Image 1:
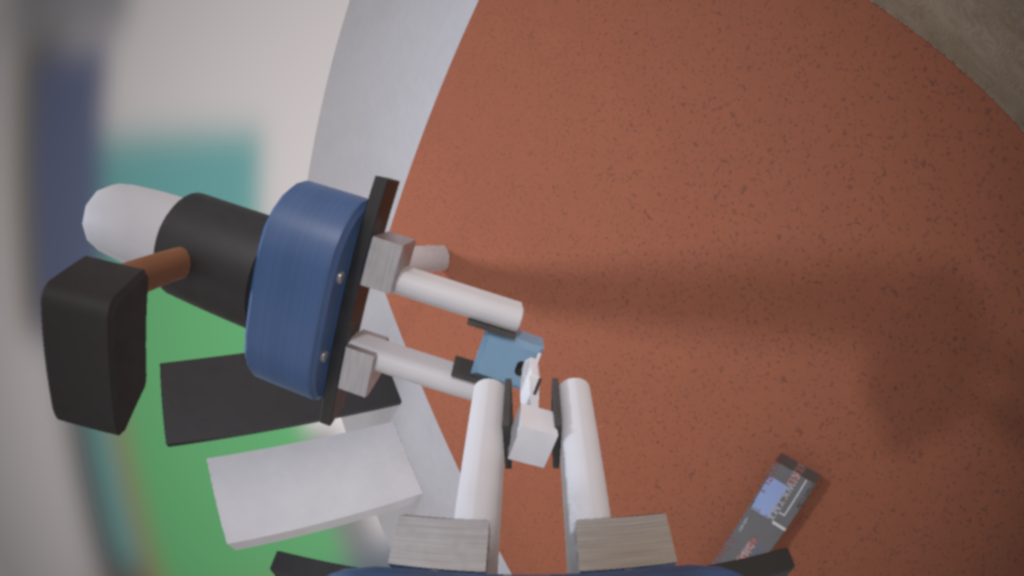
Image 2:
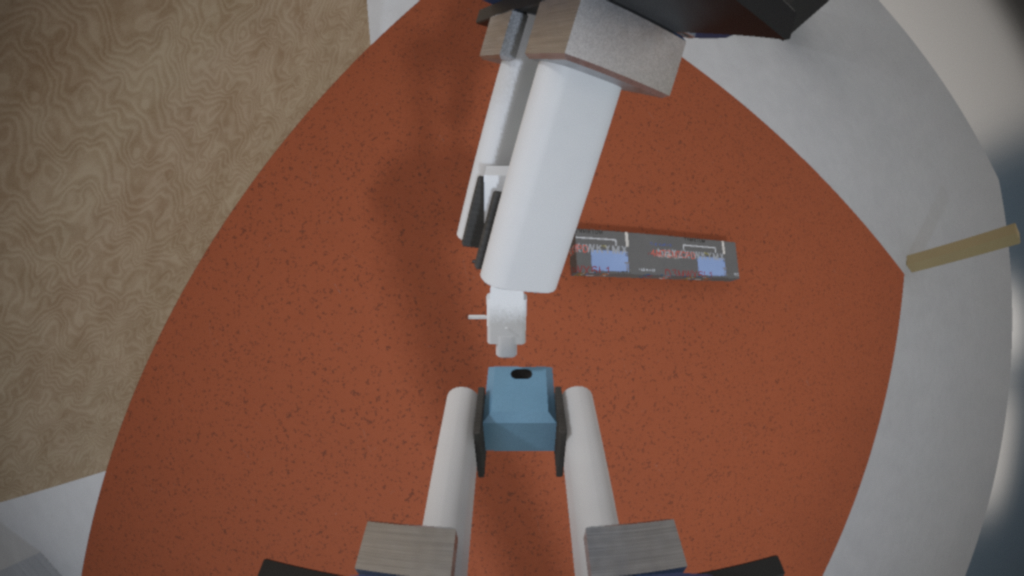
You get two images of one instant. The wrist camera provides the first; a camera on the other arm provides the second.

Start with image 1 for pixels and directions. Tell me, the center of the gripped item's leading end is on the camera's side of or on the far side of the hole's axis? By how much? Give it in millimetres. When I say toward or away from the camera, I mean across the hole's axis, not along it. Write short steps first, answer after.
Image 1: tip at [528, 366], hole at [521, 368]
Image 2: tip at [506, 353], hole at [521, 374]
Let g be the gap along the axis, d the offset away from image 1's camera, and s the offset to the right in image 1
s ≈ 3.2 mm
In image 1 it looks -1.0 mm out along the axis: 0.37 g + 0.93 d - 0.02 s = -1.0
In image 2 it looks 6.7 mm out along the axis: 0.75 g + 0.23 d + 0.62 s = 6.7
Solving: g = 7.5 mm, d = -4.0 mm
So: camera's side, 4.0 mm

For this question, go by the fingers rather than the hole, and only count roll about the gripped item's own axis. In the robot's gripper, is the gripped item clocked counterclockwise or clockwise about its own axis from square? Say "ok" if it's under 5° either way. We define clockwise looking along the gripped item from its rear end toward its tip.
clockwise

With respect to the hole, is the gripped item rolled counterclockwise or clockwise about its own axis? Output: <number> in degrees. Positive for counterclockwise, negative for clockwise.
1

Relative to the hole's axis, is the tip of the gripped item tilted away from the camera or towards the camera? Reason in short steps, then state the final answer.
If it were straight, the gripped item would be seen about 21° from end-on
It's seen about 23° from end-on
Its rear end leans 23 - 21 = 2° away from the camera, so its tip points towards the camera
So: towards
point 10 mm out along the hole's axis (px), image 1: [521, 377]
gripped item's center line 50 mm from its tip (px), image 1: [532, 431]
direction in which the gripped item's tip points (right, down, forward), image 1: [0.00, -0.21, 0.98]
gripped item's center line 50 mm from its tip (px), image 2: [507, 201]
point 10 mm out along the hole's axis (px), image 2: [521, 350]
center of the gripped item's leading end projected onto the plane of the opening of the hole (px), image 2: [507, 370]
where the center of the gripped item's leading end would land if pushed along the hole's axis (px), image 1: [528, 359]
